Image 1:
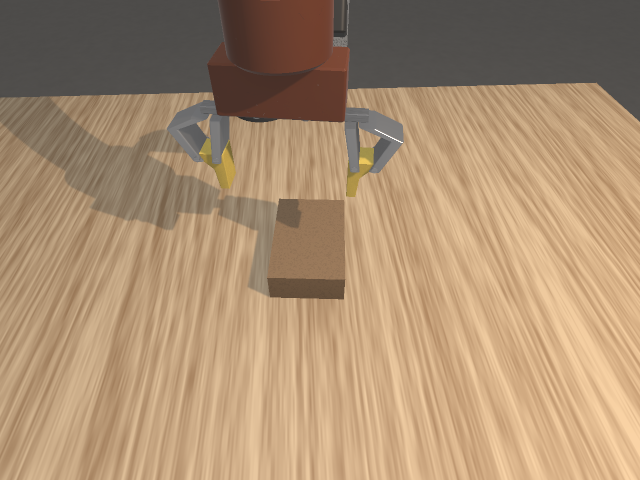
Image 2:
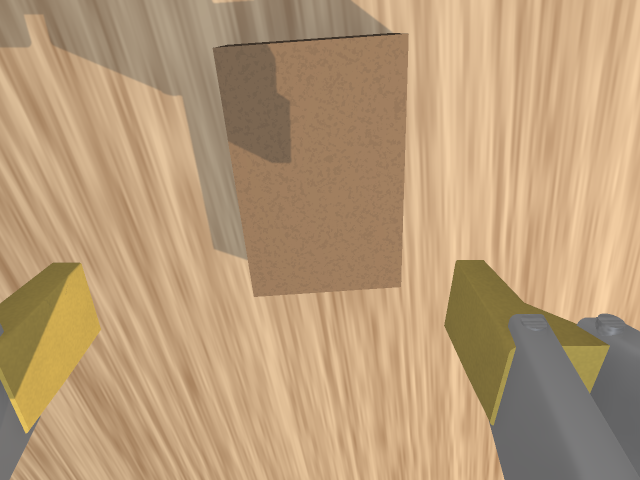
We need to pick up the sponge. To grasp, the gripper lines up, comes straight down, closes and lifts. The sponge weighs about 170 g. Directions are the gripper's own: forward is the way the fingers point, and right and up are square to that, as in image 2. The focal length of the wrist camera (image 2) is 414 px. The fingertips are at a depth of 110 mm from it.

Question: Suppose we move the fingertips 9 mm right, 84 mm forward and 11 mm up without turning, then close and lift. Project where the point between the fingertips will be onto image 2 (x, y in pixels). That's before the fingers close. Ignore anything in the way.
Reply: [307, 163]

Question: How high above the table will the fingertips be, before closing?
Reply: 12 mm

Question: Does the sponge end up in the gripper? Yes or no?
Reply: Yes

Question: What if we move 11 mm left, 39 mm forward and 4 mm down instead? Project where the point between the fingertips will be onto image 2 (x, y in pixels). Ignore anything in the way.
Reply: [250, 241]

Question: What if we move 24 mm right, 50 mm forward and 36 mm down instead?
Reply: [343, 298]

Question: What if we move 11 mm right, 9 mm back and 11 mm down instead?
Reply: [313, 351]
